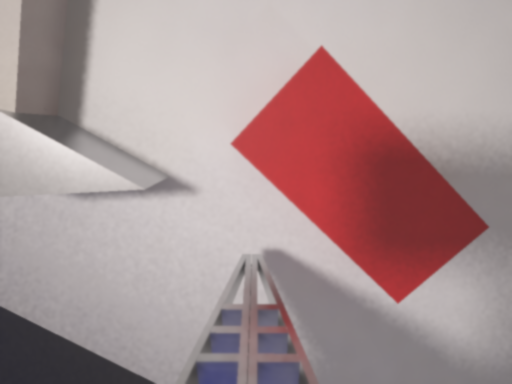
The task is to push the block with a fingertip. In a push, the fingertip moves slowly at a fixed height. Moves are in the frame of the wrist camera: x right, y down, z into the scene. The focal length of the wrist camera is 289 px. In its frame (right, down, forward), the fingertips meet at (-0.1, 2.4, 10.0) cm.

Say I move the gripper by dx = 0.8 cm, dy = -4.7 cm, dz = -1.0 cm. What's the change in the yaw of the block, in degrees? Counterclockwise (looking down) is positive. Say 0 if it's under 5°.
-24
